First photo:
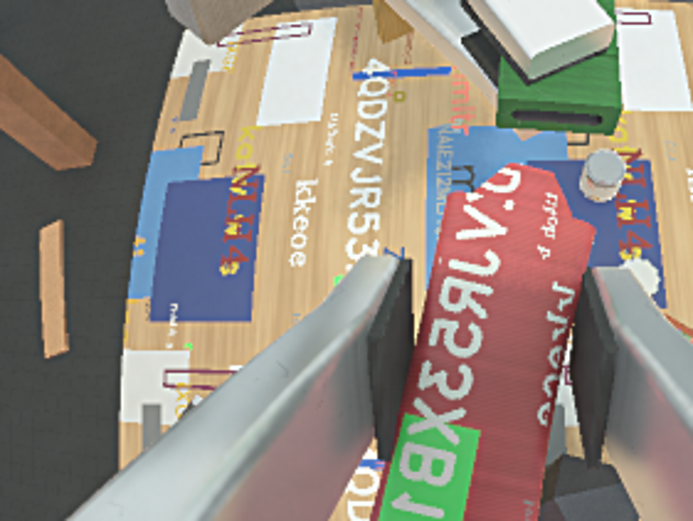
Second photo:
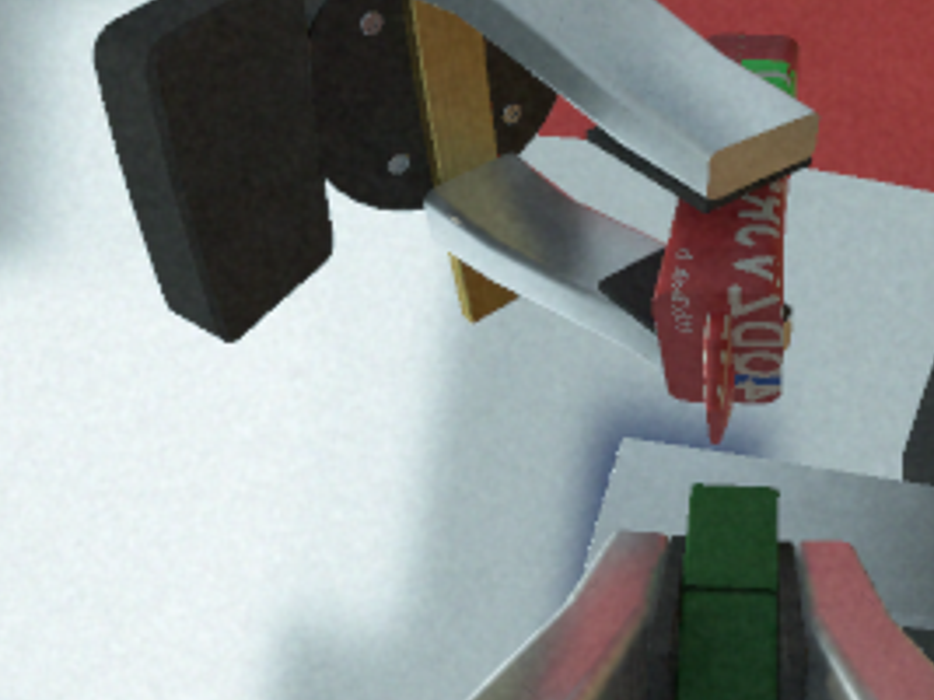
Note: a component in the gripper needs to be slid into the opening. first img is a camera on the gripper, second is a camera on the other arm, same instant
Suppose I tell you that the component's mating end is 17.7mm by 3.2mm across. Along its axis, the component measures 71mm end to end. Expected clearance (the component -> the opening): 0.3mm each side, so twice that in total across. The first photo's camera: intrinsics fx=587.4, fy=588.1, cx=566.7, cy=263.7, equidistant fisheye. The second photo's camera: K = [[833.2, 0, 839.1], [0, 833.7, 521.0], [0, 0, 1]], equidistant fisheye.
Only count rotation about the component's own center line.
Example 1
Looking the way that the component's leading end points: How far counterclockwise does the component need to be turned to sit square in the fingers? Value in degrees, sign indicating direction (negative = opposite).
4
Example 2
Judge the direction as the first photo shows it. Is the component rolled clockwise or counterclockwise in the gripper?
Clockwise
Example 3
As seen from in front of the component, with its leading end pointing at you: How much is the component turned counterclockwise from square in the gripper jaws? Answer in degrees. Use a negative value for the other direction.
4
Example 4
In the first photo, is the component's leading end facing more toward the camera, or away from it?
Away
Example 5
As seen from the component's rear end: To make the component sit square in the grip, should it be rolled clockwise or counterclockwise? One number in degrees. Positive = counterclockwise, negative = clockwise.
4
